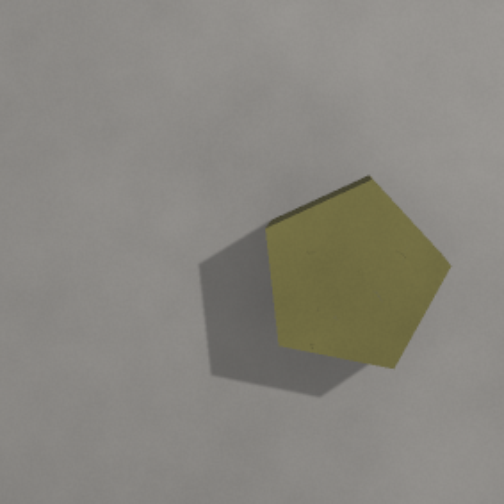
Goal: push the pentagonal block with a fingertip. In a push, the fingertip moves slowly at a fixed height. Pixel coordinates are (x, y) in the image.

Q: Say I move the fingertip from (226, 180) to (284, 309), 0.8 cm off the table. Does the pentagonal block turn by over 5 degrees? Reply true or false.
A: true
